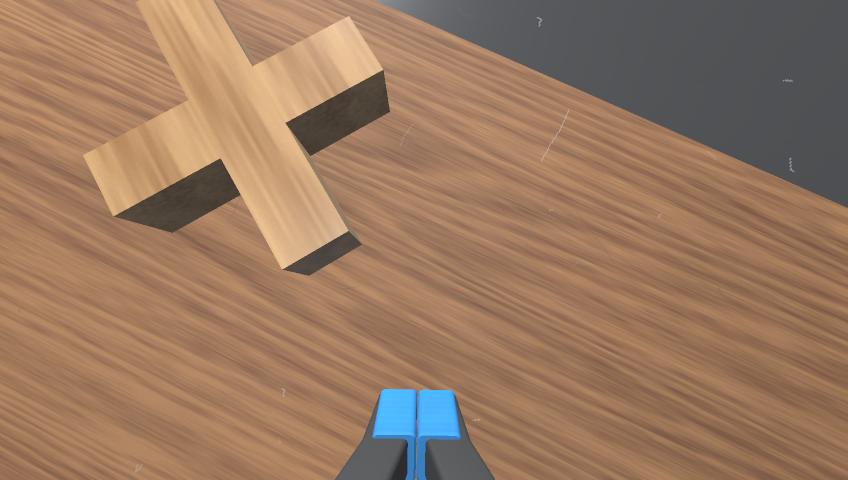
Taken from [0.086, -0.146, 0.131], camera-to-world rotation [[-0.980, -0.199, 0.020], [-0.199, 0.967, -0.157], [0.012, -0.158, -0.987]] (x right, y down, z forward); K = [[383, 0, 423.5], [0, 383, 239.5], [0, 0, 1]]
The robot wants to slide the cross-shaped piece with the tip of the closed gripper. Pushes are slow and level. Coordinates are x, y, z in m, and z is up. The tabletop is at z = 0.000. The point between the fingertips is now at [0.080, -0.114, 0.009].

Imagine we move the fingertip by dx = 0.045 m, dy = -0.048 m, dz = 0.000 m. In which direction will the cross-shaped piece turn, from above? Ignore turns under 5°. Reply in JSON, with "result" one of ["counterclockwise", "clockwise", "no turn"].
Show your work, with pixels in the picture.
The push goes from [417, 409] to [311, 227].
In the picture, it goes mostly up.
The center of mass is at [255, 130]. Projected to the push's height, it's at [260, 135].
The push's line passes through the center of mass.
Pushing up, through the center of mass, slides it with almost no turn.
Answer: {"result": "no turn"}
